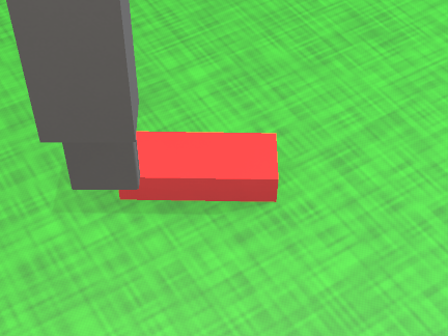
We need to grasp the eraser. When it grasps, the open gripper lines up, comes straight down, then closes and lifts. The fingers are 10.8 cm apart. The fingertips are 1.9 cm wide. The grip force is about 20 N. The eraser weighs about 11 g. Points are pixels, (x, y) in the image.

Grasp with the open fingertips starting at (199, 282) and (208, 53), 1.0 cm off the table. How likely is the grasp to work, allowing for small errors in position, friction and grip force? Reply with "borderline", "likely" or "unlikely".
borderline
